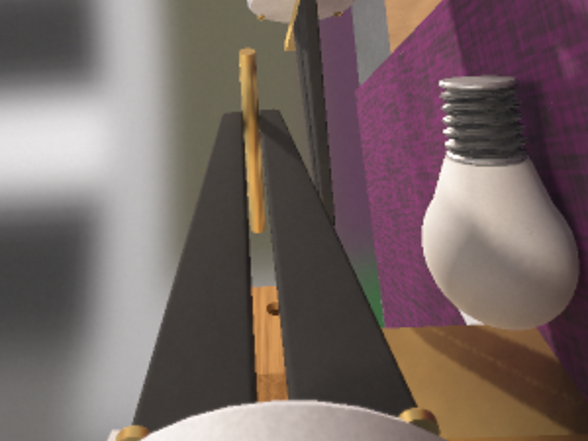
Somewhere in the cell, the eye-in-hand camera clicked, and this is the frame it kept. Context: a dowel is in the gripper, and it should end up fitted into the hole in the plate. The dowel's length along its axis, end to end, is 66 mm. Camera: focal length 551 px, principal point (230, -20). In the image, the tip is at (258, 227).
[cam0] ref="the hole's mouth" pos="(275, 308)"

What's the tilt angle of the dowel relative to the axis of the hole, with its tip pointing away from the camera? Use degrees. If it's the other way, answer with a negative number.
+10
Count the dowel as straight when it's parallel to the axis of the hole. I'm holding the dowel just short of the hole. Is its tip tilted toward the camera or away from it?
Away from the camera.
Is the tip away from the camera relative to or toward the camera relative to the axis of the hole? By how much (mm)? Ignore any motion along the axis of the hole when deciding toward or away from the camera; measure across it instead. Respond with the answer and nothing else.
toward, 7.8 mm
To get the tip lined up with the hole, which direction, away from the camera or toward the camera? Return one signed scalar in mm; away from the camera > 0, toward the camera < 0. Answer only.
+7.8
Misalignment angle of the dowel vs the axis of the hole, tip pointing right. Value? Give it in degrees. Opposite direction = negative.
-1
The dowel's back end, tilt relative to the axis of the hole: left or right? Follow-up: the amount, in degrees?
right, 1 degree
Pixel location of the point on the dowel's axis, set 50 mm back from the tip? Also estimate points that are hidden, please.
(249, 96)
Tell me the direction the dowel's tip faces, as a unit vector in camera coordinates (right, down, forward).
[0.07, 0.96, 0.28]
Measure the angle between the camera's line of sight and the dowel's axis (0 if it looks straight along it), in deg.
50 degrees
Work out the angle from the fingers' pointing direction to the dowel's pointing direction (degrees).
90 degrees
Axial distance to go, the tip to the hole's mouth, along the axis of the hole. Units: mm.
36.3 mm
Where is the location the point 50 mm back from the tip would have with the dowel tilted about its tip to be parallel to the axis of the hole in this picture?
(246, 86)
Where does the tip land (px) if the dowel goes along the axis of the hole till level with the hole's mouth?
(266, 324)
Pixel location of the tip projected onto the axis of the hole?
(268, 214)
